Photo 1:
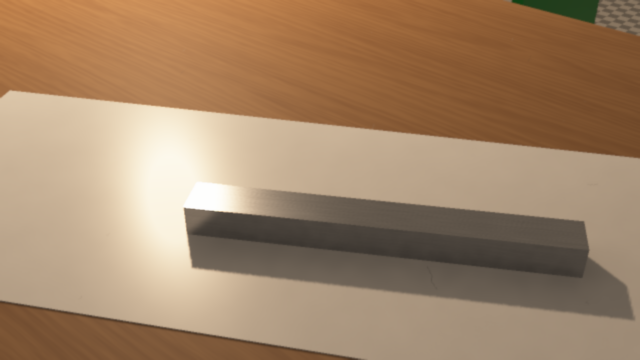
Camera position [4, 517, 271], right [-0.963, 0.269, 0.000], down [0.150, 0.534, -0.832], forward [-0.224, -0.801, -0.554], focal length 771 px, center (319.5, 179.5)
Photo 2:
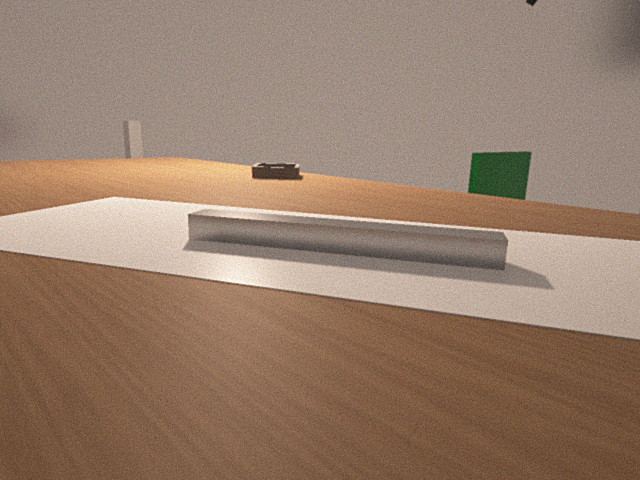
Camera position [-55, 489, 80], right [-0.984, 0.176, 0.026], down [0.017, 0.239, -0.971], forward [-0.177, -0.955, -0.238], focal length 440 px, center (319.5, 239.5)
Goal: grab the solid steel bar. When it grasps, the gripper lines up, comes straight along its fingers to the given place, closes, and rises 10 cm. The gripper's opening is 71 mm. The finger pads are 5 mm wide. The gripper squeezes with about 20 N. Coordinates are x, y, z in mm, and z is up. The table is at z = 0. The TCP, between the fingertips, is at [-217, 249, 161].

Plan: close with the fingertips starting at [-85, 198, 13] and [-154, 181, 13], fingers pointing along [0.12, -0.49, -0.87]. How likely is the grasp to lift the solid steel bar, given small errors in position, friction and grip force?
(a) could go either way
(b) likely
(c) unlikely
c
